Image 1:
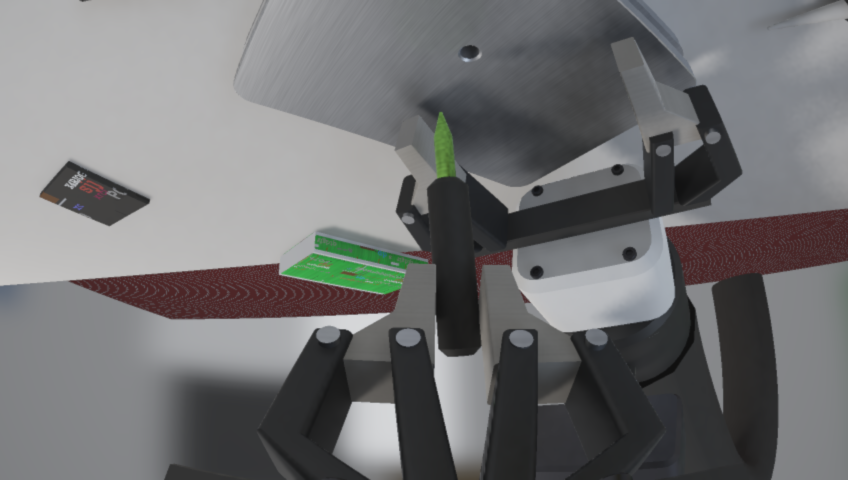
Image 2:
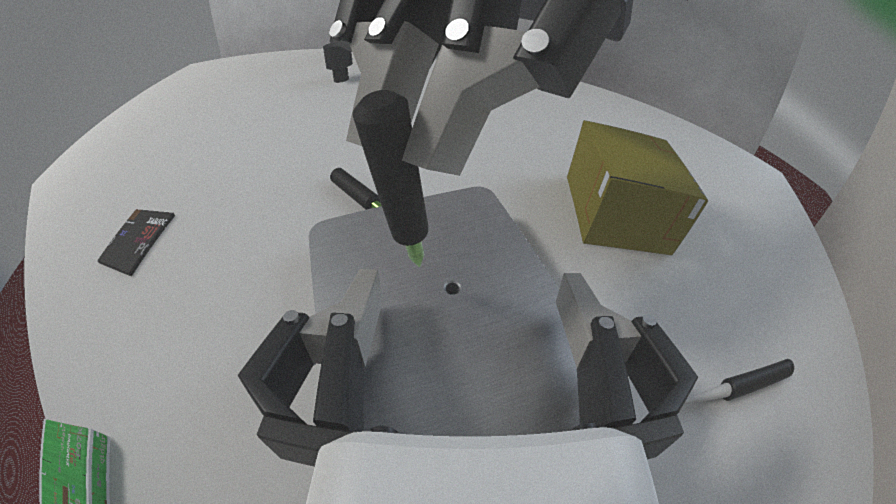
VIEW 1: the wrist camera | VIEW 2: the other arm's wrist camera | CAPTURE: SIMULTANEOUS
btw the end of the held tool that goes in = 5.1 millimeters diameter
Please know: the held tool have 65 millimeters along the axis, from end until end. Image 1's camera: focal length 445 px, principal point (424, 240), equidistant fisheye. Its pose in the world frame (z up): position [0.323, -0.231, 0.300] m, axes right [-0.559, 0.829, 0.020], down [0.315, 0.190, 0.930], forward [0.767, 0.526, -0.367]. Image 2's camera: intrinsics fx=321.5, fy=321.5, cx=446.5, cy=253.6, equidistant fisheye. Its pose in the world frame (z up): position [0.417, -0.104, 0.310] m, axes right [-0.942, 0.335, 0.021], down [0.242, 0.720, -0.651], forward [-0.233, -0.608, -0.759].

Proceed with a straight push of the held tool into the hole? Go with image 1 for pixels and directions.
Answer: No. Tilt the held tool's back end 10.9° closer to the camera, pivoting on its leading end. Shift the held tool 0.9 cm right and 0.7 cm closer to the camera. Then push it straight in.
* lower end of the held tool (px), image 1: (440, 112)
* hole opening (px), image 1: (469, 53)
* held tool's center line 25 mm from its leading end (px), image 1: (448, 198)
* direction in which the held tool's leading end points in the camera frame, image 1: [-0.07, -0.98, 0.19]
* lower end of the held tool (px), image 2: (419, 266)
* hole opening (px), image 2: (452, 287)
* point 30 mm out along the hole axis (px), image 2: (455, 232)
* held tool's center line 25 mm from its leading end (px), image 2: (408, 223)
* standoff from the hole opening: 1.5 cm
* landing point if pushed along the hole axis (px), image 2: (421, 290)
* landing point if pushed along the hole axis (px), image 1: (438, 73)
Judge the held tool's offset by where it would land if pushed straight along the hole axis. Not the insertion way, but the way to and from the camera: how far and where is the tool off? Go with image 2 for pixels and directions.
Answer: 1 mm too close to the camera
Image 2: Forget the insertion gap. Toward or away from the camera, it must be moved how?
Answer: Away from the camera
